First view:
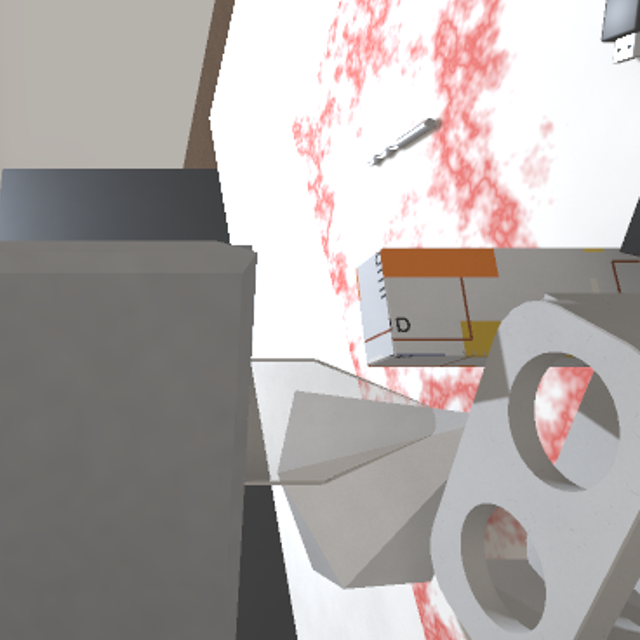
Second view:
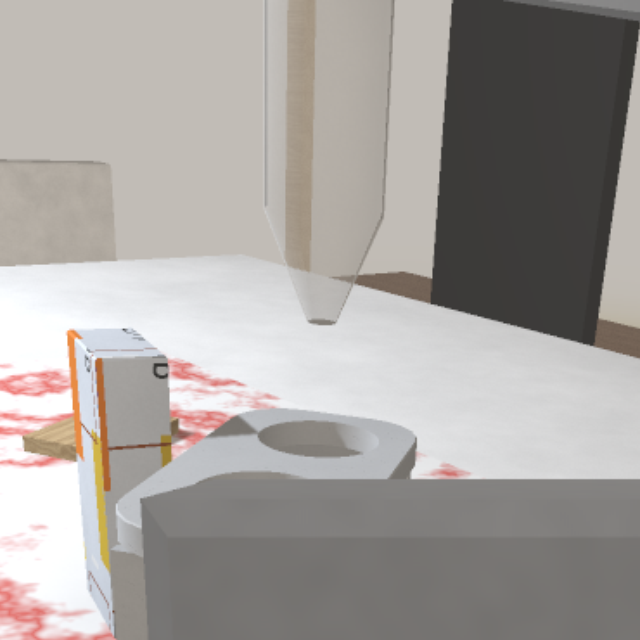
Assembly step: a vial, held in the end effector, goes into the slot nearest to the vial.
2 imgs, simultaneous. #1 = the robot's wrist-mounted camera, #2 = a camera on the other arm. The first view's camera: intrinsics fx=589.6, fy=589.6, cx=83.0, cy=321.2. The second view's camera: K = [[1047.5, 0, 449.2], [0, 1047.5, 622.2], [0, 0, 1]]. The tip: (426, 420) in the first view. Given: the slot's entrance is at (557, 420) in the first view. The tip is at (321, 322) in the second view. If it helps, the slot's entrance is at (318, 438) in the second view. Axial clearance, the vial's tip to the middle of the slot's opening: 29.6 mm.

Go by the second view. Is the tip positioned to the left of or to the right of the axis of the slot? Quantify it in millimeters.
0.1 mm left
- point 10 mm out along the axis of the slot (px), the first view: (513, 420)
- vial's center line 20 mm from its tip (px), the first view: (338, 420)
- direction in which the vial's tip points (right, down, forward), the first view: [1.00, 0.00, 0.00]
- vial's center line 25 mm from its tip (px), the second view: (324, 214)
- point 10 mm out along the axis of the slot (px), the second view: (319, 400)
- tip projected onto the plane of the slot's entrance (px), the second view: (318, 438)
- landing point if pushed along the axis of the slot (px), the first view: (557, 420)
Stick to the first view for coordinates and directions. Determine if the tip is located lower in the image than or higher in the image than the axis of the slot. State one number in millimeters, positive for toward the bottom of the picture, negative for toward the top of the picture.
0.0
